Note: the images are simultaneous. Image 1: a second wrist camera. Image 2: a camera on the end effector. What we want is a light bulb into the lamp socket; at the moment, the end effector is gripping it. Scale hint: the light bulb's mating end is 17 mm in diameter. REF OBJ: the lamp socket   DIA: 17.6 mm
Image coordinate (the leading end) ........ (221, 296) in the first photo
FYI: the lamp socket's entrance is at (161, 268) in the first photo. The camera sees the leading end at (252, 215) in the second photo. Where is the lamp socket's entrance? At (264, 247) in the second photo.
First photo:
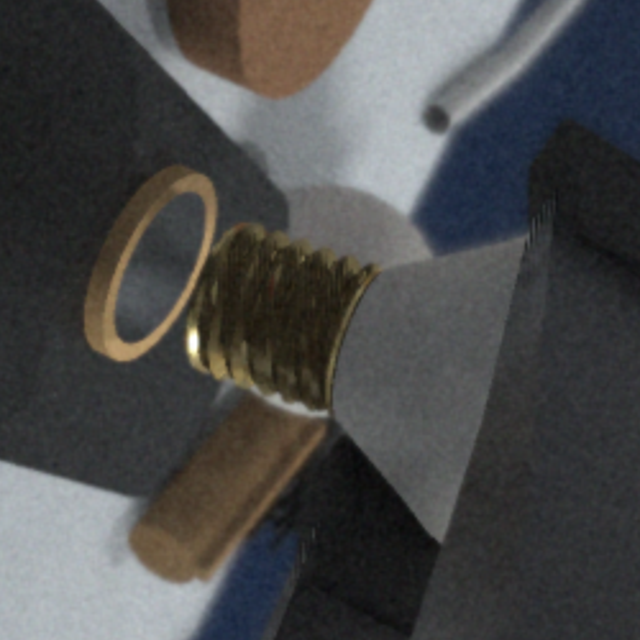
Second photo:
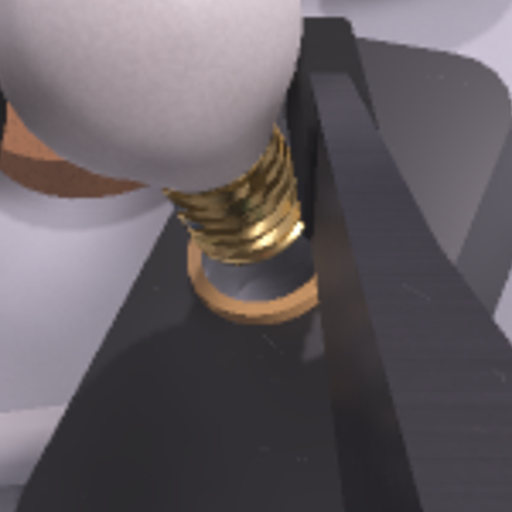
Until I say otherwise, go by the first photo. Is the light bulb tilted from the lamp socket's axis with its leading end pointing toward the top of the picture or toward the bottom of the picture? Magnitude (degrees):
6 degrees down
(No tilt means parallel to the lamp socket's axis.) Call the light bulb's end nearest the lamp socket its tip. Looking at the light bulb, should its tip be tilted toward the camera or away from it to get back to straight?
toward
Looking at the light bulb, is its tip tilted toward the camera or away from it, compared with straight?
away
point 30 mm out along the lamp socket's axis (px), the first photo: (413, 386)
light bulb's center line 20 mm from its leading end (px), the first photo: (396, 355)
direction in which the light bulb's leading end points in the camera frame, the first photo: [-0.93, -0.31, 0.22]
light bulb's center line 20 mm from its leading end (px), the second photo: (199, 121)
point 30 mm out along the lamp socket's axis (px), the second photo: (212, 104)
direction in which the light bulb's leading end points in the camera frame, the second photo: [0.36, 0.62, 0.69]
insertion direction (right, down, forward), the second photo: [0.25, 0.64, 0.72]
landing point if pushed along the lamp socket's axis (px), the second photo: (263, 247)
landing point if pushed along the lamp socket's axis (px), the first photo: (162, 268)
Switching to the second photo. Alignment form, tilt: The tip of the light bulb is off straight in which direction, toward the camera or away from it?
The tip is off straight by 2° toward the camera.
